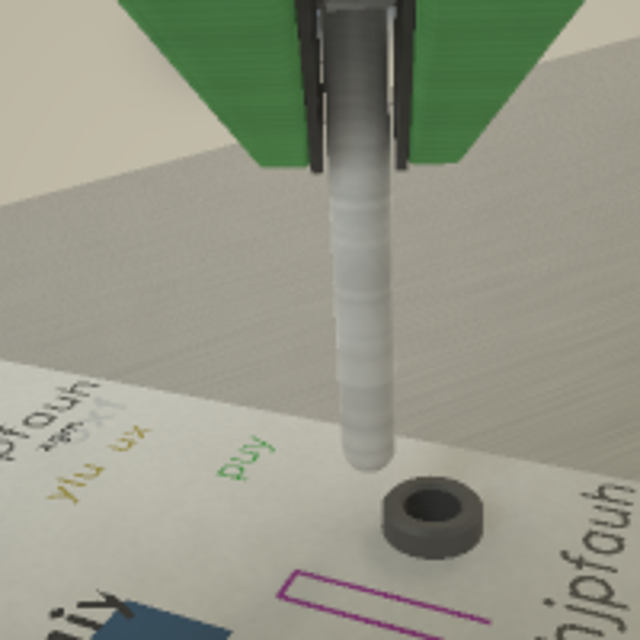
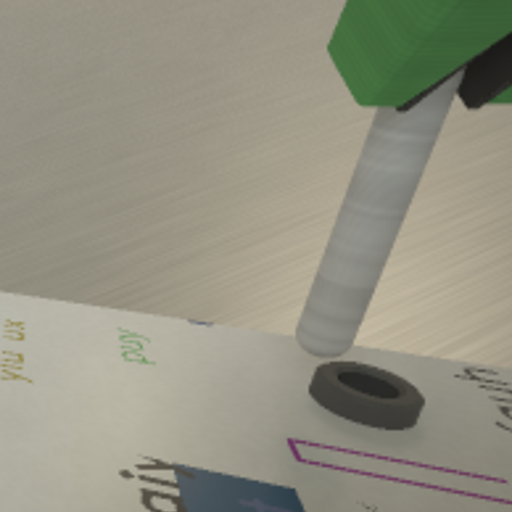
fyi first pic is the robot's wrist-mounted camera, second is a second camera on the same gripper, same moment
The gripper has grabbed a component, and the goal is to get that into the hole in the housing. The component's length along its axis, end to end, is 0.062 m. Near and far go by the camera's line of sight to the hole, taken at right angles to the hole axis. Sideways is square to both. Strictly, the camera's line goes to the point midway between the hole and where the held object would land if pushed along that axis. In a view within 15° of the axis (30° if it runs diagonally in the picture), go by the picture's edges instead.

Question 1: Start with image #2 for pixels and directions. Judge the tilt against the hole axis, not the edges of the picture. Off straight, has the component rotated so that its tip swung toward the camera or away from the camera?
Away from the camera
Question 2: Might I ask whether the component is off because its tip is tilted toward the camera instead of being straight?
No
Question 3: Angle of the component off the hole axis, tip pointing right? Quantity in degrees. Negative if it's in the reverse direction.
-1
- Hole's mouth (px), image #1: (432, 501)
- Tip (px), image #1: (369, 467)
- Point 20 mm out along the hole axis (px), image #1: (435, 254)
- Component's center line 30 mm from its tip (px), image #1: (355, 66)
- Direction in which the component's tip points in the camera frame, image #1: [0.04, 0.90, 0.43]
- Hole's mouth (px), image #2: (369, 382)
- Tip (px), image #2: (316, 353)
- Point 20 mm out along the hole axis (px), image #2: (453, 178)
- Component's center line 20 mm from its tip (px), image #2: (396, 148)
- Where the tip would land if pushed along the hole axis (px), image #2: (308, 376)
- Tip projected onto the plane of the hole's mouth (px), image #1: (370, 494)
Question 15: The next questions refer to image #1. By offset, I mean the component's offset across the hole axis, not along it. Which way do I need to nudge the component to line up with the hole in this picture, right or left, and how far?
Right, 5 mm
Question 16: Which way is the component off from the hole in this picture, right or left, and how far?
Left, 5 mm
